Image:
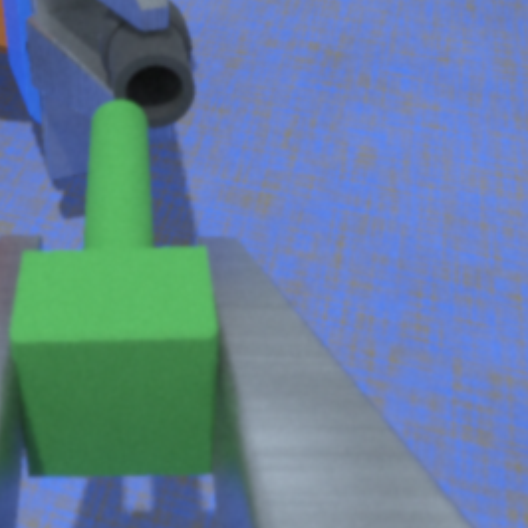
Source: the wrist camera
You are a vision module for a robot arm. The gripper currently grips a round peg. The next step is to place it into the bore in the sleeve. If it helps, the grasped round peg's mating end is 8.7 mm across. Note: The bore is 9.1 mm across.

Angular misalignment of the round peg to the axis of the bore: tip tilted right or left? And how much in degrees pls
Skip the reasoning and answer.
3° right
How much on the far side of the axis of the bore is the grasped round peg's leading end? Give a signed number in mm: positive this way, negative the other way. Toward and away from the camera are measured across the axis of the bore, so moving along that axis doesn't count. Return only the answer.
+4.5
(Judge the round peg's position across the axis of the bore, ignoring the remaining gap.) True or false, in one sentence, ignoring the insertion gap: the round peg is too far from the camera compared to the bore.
True, it is too far from the camera.
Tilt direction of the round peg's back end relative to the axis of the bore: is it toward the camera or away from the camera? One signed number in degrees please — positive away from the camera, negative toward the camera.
-1
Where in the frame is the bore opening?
(154, 92)
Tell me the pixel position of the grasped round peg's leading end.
(119, 125)
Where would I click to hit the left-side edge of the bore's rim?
(125, 96)
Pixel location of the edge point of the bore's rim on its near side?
(150, 65)
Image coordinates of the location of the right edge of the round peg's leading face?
(147, 121)
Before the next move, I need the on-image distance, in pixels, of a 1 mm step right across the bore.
6.6
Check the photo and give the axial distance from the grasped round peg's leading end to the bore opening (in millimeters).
0.4
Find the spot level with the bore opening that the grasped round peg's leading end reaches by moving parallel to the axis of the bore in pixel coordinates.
(119, 124)
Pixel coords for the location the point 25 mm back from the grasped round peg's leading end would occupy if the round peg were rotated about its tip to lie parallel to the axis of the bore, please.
(129, 215)
